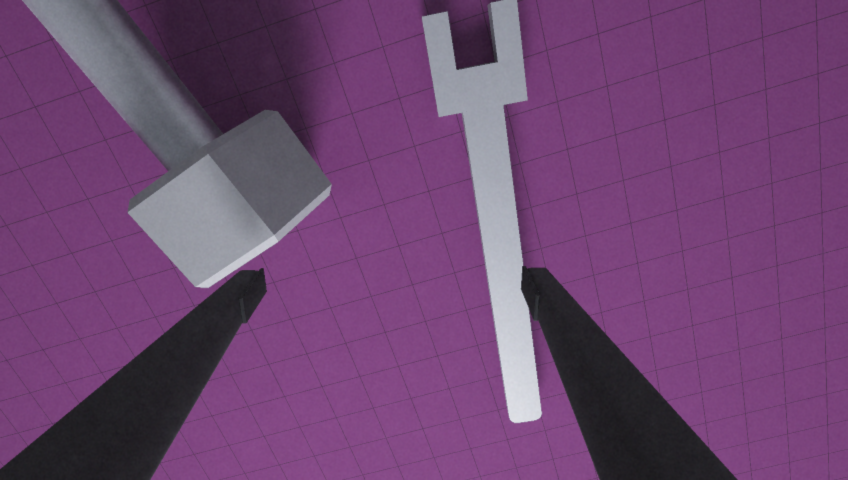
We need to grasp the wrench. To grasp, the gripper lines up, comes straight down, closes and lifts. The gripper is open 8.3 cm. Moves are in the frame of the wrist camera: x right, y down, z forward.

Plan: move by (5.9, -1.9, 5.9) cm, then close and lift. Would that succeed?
Yes.
